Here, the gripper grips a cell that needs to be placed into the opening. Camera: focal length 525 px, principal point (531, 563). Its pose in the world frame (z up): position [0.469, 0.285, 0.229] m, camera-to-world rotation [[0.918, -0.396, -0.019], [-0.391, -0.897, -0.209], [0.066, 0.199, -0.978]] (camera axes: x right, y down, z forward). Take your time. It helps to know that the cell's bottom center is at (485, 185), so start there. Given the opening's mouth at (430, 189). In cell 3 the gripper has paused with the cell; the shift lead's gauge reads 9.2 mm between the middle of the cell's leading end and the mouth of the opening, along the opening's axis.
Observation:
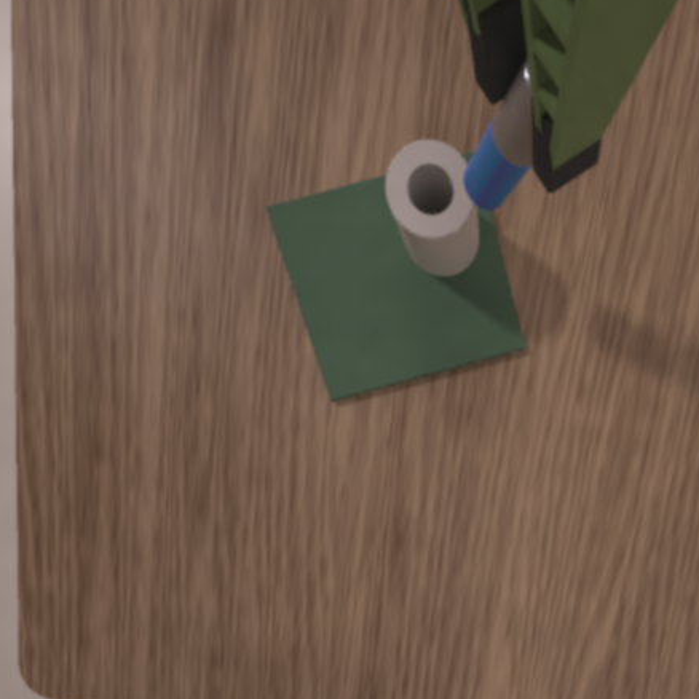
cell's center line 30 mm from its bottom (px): (521, 129)
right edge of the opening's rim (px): (453, 186)
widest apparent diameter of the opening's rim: 52 px
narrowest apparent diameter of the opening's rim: 46 px
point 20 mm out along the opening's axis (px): (422, 154)
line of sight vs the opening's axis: 24.3 deg
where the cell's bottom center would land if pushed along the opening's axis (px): (485, 199)
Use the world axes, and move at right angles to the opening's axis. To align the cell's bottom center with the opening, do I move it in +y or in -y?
+y
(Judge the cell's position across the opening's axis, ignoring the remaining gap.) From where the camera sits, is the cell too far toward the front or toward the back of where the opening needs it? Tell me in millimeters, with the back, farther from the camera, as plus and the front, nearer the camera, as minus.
-4.7 mm
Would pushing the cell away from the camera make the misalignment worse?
No
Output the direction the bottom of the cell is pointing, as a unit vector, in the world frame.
[-0.31, 0.12, -0.94]
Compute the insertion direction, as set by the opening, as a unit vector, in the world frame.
[0.00, 0.00, -1.00]
